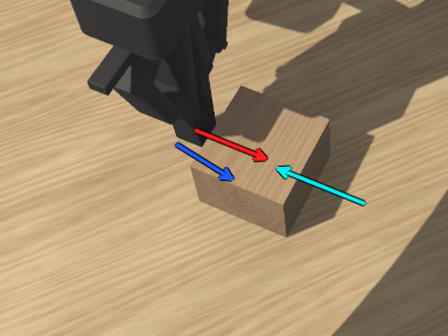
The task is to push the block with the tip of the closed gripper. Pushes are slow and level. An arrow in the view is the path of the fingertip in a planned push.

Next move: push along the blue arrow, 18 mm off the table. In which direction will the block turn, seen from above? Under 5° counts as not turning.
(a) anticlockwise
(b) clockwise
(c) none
a
